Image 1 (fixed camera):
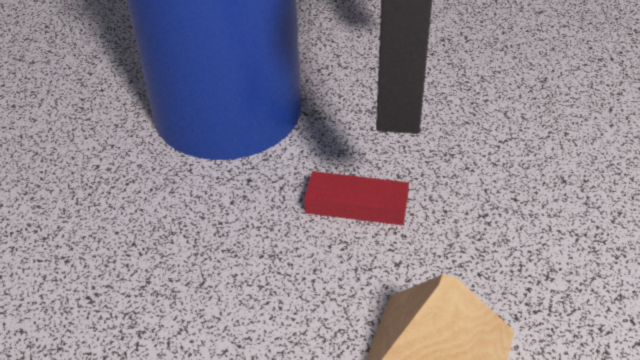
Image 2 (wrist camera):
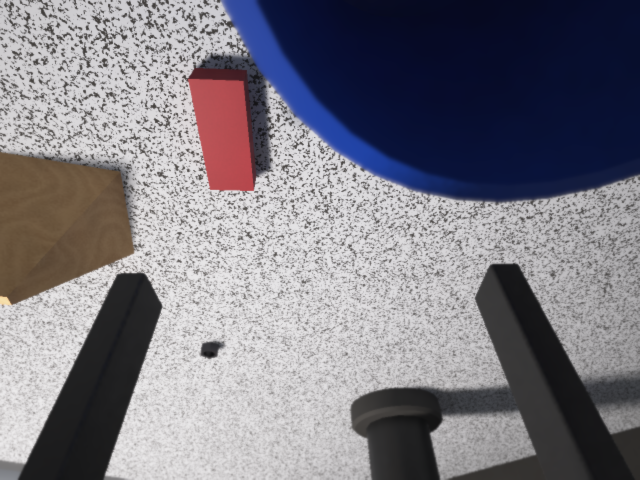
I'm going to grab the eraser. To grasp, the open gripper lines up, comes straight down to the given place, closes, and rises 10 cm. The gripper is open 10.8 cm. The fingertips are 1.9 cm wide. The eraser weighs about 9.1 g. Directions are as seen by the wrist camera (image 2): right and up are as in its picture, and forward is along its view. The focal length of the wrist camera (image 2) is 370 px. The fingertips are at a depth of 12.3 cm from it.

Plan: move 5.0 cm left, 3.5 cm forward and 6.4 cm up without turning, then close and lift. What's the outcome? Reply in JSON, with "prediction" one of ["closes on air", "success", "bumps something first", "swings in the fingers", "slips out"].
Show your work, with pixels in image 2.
Open fingertips: (74, 128) and (328, 122)
Their height above the table: 0.4 cm
Way in: clear.
The fingers overlap it by 0.8 cm from their tips.
Width at the pads: 2.0 cm
Once gripped, the pads press on it head-on.
Weight: about 9.1 g
Center of mass: (226, 134), 0.4 cm horizontally from the middle of where it's gripped
The pads can hold that.
Answer: {"prediction": "success"}

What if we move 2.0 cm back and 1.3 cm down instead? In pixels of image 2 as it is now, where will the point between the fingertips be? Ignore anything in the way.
(318, 339)

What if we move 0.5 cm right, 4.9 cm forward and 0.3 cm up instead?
(329, 265)

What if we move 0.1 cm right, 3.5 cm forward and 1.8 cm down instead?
(322, 317)

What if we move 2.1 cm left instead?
(253, 285)
